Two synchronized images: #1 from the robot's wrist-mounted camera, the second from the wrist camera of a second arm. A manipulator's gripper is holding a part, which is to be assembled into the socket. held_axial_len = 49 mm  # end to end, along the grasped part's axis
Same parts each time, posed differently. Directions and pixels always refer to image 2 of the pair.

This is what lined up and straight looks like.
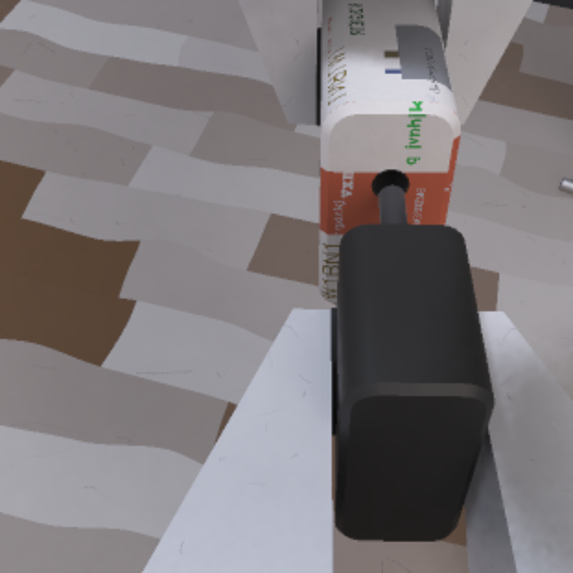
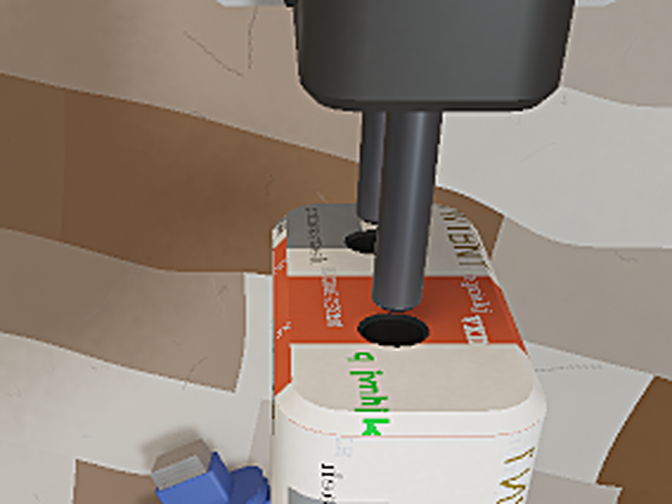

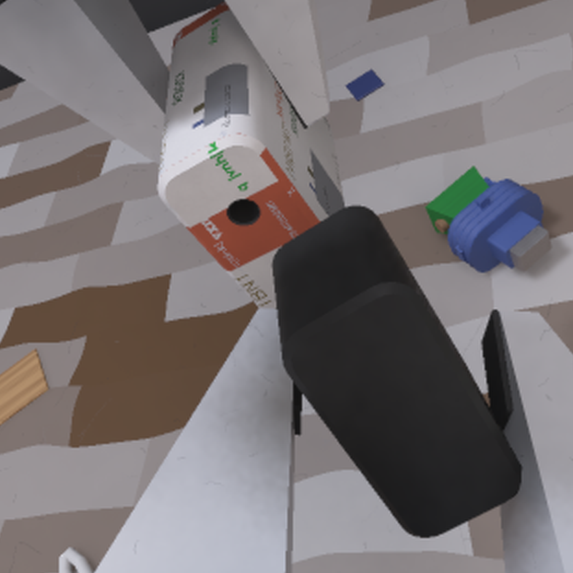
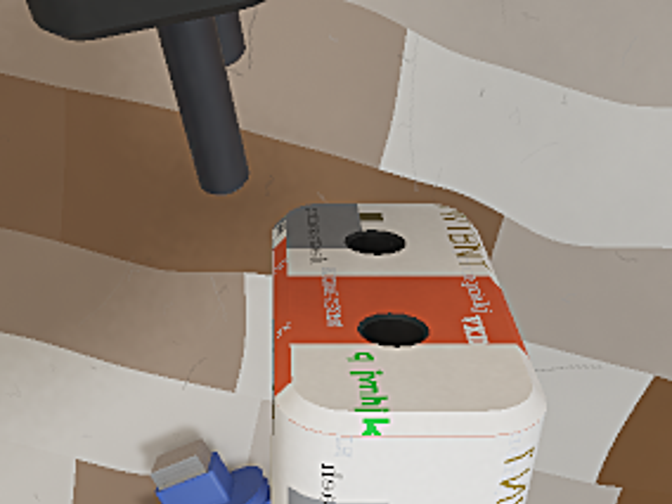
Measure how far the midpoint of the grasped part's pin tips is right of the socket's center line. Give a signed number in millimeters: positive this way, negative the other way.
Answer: -15

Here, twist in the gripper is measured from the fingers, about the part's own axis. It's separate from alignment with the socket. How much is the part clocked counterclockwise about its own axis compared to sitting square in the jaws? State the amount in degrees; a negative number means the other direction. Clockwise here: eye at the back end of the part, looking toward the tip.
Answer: 32

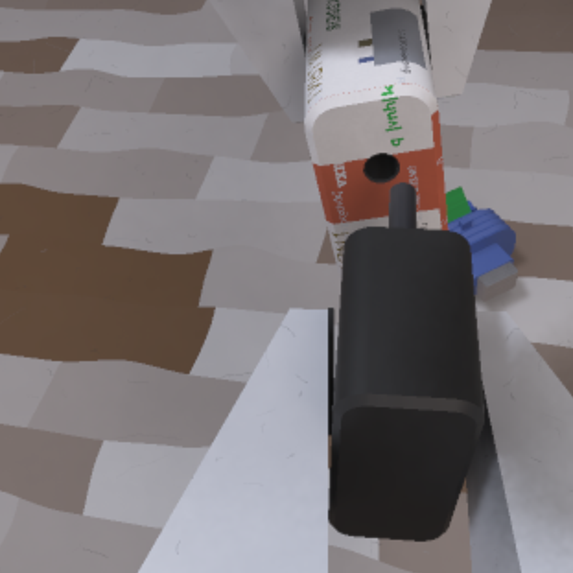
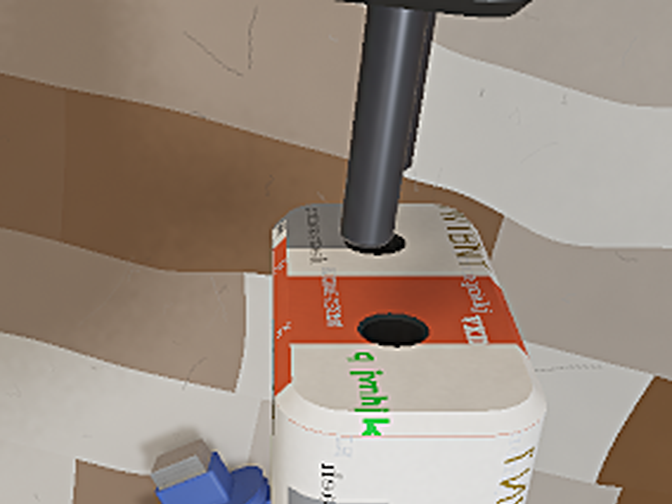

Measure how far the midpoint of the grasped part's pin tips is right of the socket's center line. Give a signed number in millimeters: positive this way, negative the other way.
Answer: -1

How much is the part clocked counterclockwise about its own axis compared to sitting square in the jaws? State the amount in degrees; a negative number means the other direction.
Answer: 0

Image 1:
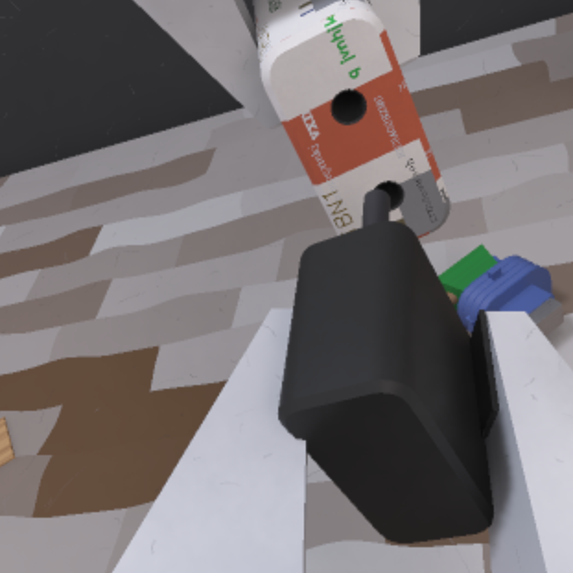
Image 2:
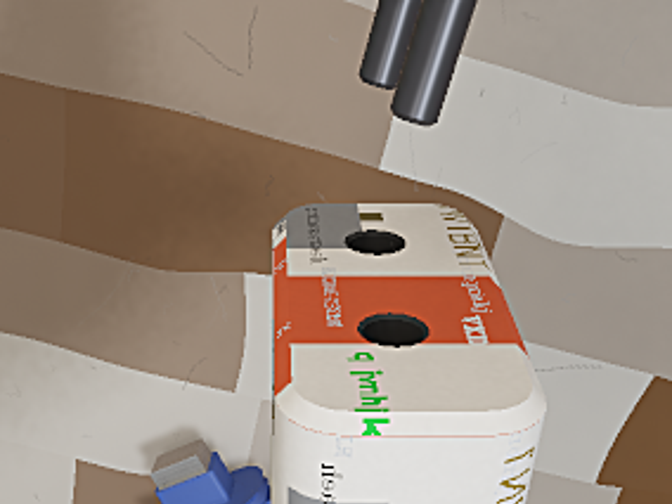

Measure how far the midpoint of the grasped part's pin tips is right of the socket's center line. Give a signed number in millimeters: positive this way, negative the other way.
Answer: -1

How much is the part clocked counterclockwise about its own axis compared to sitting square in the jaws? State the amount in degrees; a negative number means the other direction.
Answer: 28

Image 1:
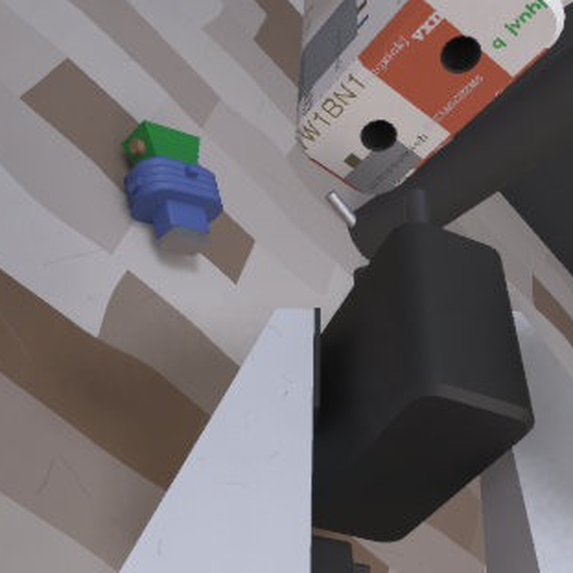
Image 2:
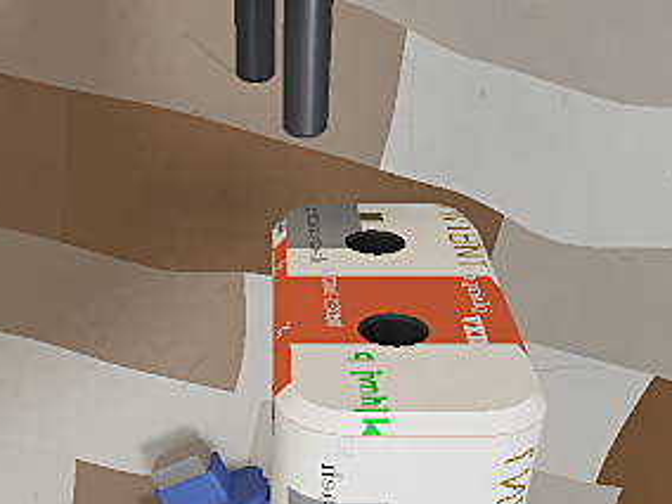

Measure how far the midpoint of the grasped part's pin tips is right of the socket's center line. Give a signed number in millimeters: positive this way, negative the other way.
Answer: -11

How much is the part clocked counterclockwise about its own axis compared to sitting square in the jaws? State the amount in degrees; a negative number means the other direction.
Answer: -23
